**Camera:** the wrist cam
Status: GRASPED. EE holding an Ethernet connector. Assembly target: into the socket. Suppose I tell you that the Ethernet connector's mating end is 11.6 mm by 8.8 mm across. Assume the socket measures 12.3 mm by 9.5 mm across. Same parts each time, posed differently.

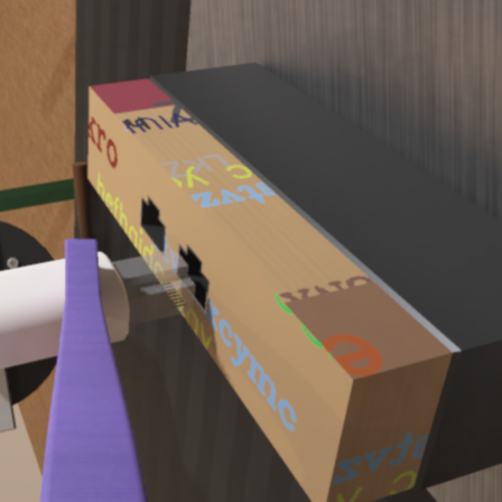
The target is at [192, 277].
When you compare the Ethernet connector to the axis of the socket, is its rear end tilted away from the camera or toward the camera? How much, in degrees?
0°

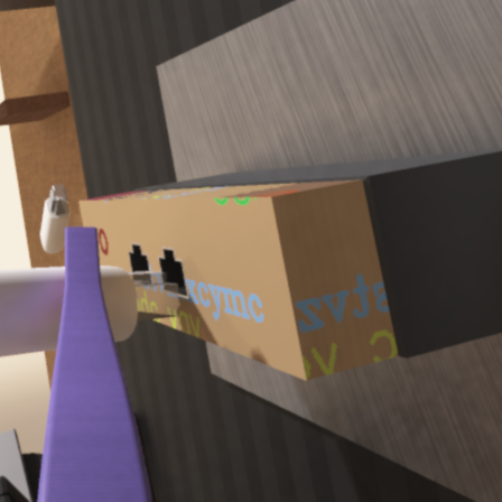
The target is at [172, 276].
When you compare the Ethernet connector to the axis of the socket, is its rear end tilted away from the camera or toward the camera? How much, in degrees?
27° toward

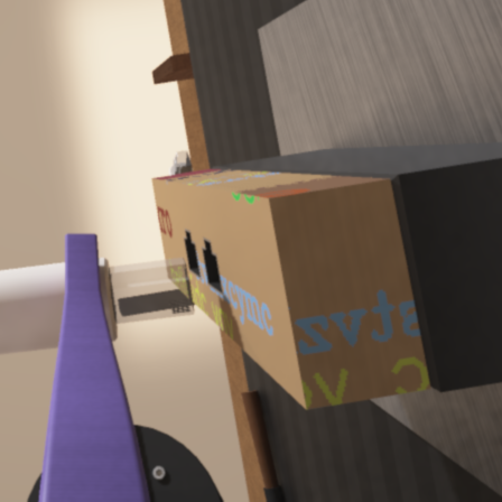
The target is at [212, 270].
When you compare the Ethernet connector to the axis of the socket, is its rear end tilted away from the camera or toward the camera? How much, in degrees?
6° away

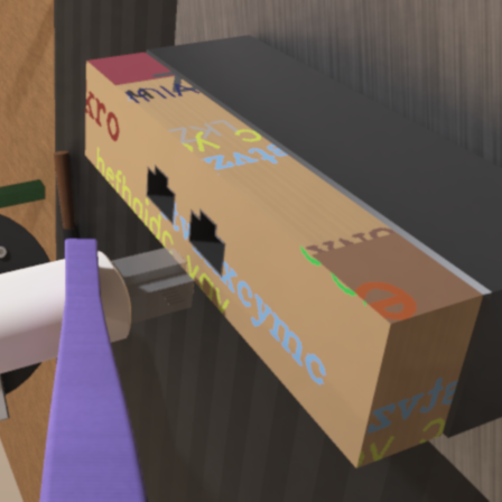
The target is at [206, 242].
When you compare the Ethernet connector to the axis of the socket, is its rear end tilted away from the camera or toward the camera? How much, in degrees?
0°
